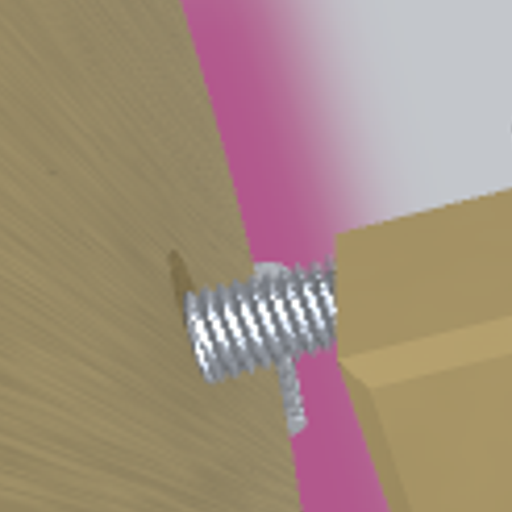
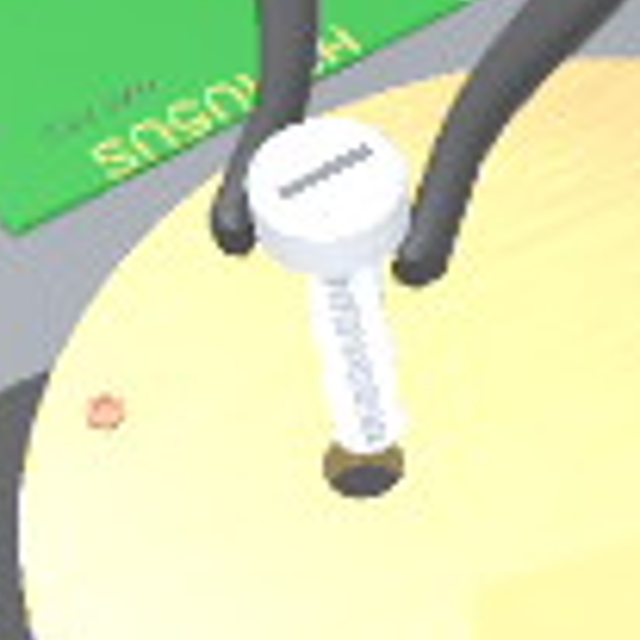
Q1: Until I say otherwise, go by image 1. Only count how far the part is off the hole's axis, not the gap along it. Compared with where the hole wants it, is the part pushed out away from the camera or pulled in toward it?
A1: Pulled in
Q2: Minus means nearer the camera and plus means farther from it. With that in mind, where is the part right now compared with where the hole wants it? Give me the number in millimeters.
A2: -3.7 mm
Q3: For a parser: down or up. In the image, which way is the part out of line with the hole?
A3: down
